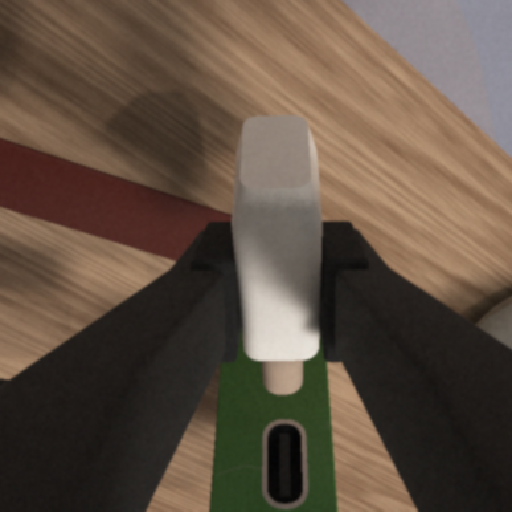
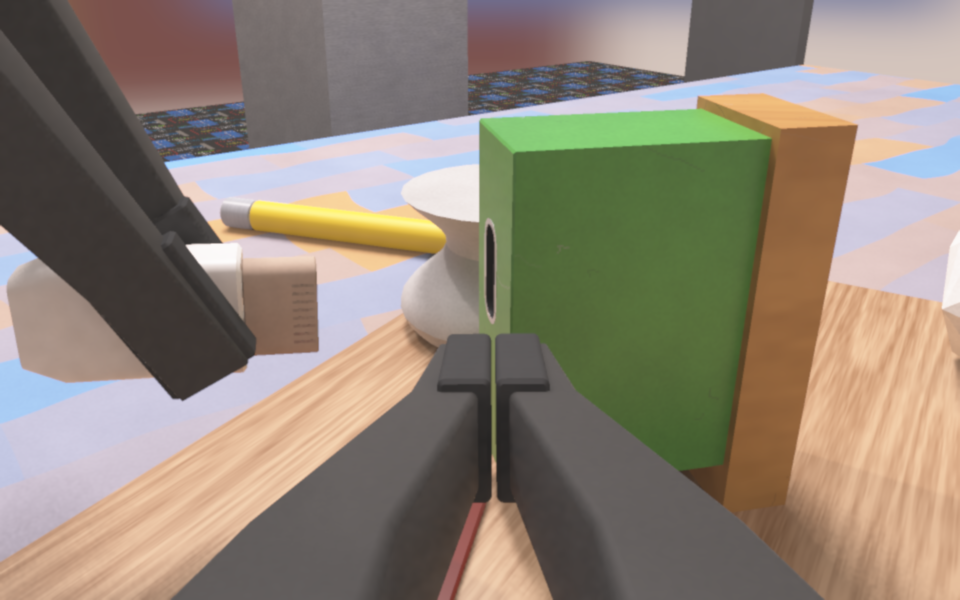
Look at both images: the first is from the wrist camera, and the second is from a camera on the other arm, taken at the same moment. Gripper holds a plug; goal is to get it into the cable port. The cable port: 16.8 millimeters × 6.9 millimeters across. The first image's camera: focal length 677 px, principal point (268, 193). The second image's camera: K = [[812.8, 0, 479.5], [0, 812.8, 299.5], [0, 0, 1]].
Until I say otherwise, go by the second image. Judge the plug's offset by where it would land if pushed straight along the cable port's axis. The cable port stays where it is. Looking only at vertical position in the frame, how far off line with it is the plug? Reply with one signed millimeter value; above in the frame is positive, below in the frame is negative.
-3.1 mm

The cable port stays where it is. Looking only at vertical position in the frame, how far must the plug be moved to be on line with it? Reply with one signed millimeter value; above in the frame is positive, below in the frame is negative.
+3.1 mm

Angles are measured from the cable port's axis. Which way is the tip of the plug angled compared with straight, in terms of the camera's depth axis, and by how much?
Away from the camera, 2°

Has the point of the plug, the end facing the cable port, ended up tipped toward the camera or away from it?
Away from it

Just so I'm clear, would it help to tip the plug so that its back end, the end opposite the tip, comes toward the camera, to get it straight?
No

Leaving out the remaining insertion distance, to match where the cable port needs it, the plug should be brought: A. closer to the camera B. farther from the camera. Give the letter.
A

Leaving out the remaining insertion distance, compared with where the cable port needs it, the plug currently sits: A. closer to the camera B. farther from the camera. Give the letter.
B

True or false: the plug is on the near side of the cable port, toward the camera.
False

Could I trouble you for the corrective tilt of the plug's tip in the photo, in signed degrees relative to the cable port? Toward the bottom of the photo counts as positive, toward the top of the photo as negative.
-2°

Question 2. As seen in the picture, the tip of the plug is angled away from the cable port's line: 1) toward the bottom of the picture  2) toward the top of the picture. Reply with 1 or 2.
1
